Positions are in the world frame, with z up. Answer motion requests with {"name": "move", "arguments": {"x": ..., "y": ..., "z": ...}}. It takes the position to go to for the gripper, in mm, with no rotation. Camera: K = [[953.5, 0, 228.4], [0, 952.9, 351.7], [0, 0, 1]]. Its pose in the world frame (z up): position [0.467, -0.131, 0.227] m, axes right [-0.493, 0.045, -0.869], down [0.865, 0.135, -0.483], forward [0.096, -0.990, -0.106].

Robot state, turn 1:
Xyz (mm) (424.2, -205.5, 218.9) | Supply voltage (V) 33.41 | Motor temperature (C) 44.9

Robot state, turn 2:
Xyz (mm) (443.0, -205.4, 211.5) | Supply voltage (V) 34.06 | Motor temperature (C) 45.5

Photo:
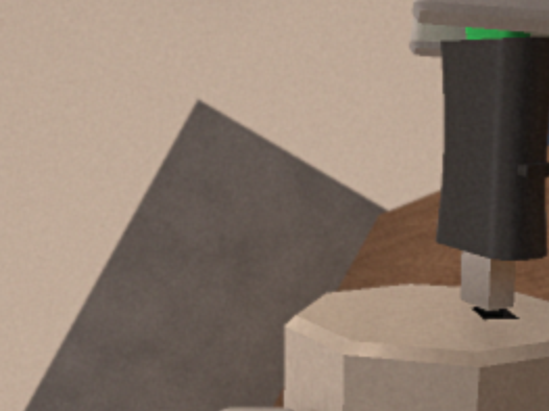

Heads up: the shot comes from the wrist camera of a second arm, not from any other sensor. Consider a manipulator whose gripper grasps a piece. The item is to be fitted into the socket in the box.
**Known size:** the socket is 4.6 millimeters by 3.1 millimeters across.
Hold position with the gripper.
{"name": "move", "arguments": {"x": 443.0, "y": -205.4, "z": 211.5}}

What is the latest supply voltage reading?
34.06 V

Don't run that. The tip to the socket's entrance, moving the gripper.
{"name": "move", "arguments": {"x": 443.3, "y": -206.5, "z": 210.1}}
